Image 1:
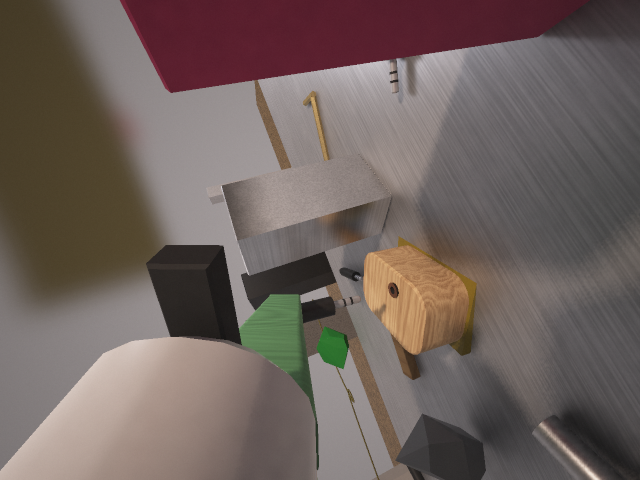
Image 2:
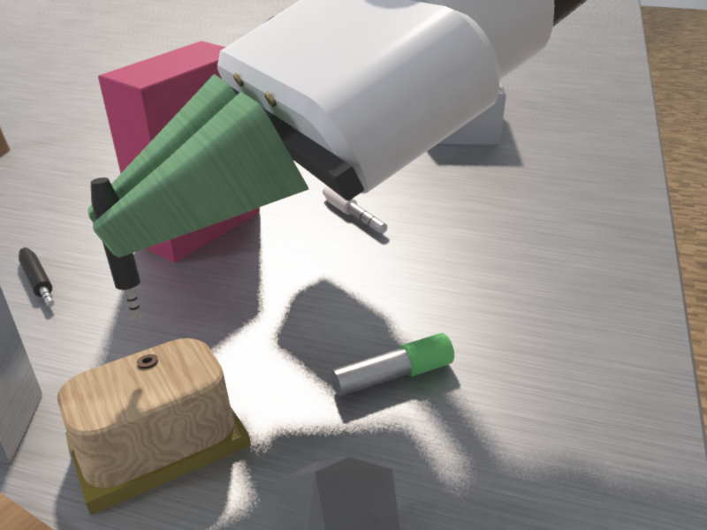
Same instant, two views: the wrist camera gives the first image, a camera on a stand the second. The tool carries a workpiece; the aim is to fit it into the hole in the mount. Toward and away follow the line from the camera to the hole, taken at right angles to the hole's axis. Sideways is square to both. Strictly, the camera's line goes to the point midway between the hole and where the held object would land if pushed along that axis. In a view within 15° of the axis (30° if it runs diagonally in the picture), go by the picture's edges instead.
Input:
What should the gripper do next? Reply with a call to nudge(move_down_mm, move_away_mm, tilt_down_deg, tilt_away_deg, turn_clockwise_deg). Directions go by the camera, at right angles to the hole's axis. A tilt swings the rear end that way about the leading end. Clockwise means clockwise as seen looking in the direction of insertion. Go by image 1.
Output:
nudge(0.0, 0.8, 0, 0, 0)
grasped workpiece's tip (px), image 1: [359, 298]
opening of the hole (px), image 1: [392, 290]
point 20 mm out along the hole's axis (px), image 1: [355, 299]
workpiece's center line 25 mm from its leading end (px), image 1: [309, 311]
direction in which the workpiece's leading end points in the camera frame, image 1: [0.94, -0.16, 0.30]
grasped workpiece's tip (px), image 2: [137, 317]
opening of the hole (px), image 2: [147, 360]
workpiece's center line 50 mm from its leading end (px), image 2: [101, 186]
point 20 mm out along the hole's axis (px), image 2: [134, 314]
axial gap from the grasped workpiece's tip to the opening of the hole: 18.2 mm
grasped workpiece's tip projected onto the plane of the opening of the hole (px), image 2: [148, 359]
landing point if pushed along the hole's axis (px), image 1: [393, 290]
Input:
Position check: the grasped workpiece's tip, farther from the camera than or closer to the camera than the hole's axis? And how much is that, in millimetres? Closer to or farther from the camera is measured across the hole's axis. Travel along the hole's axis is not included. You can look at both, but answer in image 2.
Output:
farther, 0.5 mm
